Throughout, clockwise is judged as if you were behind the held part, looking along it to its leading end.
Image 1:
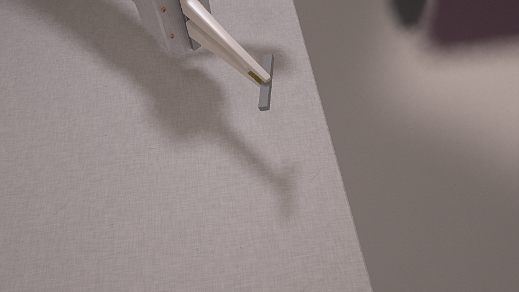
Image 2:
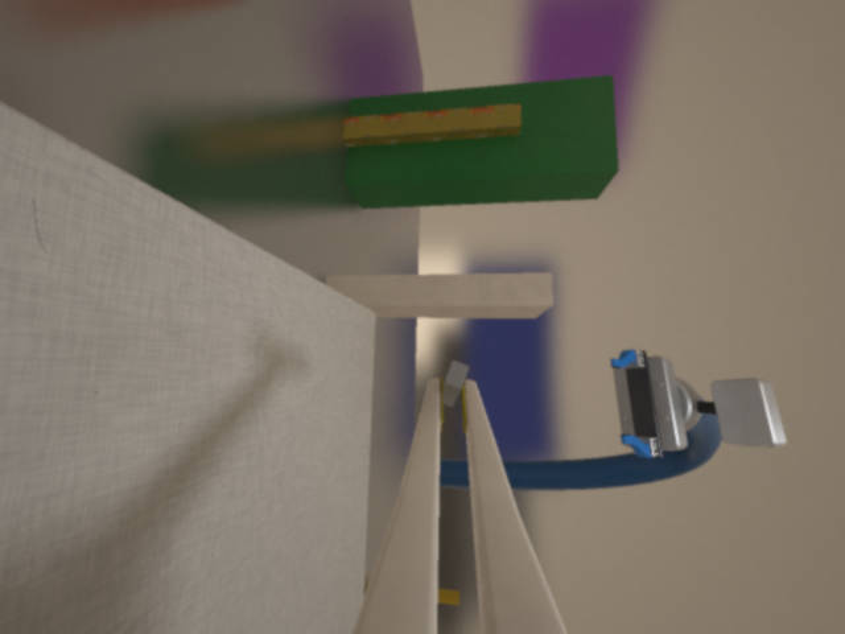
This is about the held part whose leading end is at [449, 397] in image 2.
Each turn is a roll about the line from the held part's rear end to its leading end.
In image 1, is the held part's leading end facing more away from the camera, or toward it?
toward

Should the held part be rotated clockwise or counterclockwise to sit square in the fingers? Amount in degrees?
counterclockwise, 18 degrees
